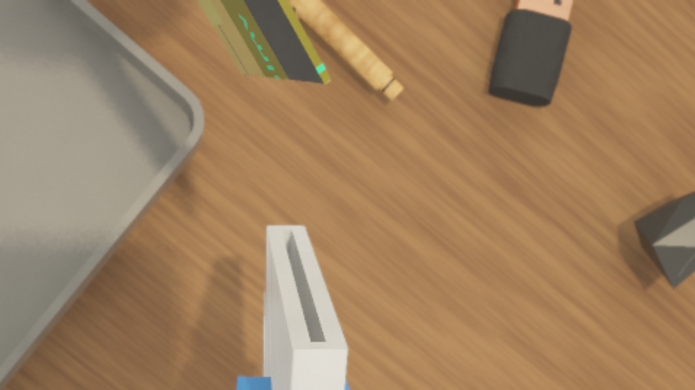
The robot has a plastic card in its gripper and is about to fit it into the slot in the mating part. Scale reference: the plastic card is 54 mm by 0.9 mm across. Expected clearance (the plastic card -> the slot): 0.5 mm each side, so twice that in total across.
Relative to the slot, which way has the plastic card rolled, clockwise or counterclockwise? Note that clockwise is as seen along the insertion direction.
Counterclockwise
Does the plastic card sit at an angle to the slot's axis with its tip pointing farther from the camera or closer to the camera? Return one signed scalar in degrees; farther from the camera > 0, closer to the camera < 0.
4
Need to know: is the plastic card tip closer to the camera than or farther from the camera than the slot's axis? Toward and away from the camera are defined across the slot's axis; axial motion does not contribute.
Closer
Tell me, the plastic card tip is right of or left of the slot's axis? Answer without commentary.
Left
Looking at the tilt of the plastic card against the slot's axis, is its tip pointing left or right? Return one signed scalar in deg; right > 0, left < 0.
33
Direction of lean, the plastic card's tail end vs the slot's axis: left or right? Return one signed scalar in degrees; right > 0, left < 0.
-33
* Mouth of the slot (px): (299, 275)
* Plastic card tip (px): (277, 77)
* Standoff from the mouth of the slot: 29.3 mm
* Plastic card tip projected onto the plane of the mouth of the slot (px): (271, 280)
